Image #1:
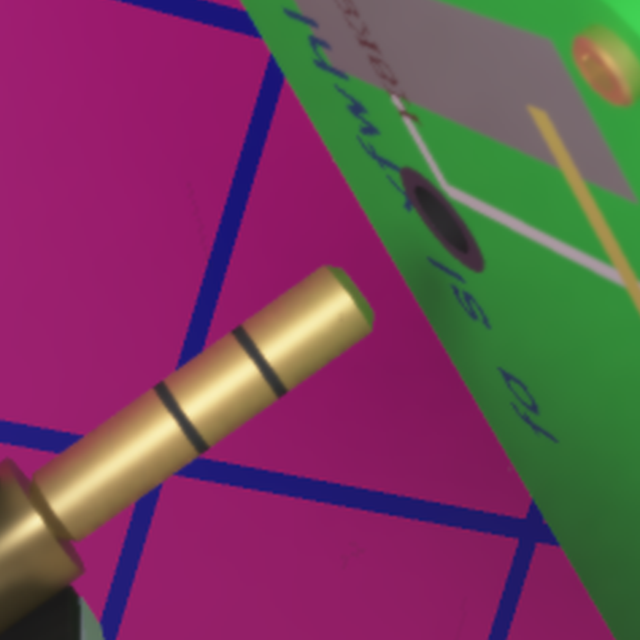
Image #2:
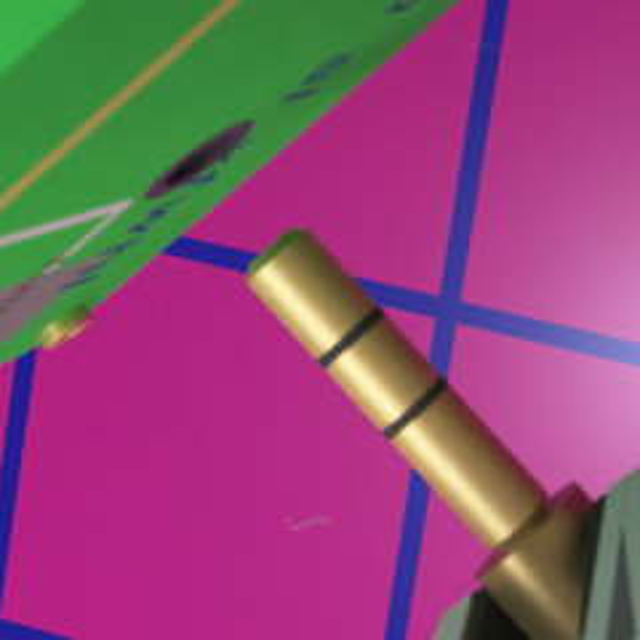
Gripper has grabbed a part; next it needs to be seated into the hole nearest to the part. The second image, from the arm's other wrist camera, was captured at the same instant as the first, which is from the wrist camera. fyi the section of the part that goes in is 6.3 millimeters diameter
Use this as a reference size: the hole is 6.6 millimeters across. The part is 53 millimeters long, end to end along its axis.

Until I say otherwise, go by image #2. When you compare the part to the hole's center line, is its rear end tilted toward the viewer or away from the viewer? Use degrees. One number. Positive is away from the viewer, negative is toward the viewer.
5
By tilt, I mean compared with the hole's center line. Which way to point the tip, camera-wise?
Away from the camera.
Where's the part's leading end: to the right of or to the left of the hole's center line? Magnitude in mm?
0 mm
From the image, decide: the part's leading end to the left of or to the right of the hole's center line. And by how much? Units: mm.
0 mm
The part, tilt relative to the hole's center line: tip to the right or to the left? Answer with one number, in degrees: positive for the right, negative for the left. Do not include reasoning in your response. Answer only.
-6
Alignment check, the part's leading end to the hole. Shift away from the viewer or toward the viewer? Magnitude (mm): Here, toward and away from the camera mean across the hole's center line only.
0 mm
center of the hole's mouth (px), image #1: (441, 219)
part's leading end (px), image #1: (357, 291)
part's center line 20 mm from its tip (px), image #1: (150, 439)
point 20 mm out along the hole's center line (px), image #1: (242, 368)
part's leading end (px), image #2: (269, 247)
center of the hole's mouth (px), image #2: (199, 159)
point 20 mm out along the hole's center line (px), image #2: (349, 362)
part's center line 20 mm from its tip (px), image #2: (440, 435)
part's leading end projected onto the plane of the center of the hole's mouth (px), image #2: (202, 156)
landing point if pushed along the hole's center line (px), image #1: (446, 224)
